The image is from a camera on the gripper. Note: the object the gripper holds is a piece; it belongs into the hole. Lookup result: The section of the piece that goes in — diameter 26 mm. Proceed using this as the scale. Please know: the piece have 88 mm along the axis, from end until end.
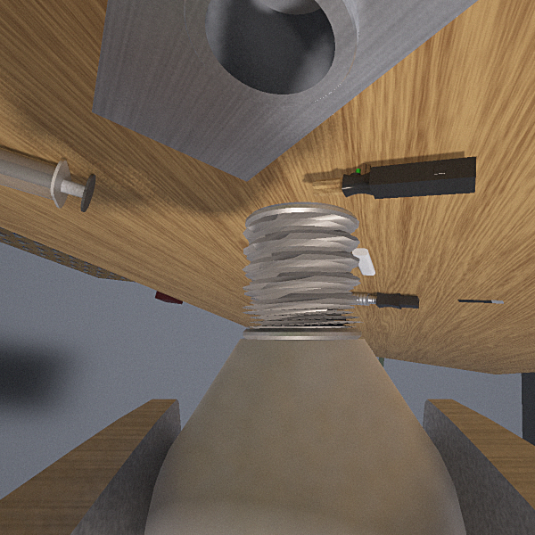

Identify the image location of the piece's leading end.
[301, 220]
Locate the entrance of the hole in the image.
[270, 45]
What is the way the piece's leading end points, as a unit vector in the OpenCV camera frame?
[0.00, -0.98, 0.18]
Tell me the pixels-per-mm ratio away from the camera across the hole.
4.1
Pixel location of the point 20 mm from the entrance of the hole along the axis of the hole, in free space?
[252, 125]
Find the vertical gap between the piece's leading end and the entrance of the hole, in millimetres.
32
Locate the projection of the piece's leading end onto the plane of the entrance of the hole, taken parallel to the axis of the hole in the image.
[320, 104]
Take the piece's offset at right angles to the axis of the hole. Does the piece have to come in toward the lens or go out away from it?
in
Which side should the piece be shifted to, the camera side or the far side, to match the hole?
The camera side, 13 mm.
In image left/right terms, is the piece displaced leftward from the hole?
No
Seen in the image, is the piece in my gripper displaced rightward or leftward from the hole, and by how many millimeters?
Rightward, 14 mm
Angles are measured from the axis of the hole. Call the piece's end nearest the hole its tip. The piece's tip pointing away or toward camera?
toward
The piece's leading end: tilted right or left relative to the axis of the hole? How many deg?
10 deg left
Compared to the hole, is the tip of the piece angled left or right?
Left.
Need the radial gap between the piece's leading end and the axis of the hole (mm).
19
